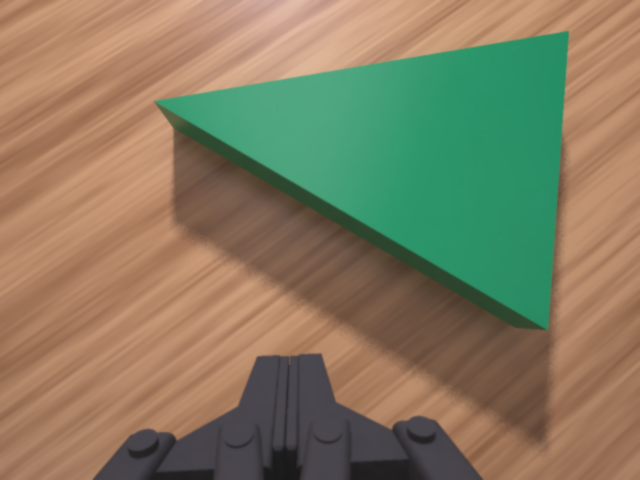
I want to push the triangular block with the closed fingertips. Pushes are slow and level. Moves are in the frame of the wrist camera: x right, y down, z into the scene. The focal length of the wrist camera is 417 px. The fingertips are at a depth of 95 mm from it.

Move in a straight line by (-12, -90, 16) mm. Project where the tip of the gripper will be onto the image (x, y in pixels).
(248, 18)

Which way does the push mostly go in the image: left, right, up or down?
up

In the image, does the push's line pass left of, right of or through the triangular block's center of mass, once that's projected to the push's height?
Left of it

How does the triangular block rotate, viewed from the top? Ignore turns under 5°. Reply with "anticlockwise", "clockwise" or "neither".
clockwise
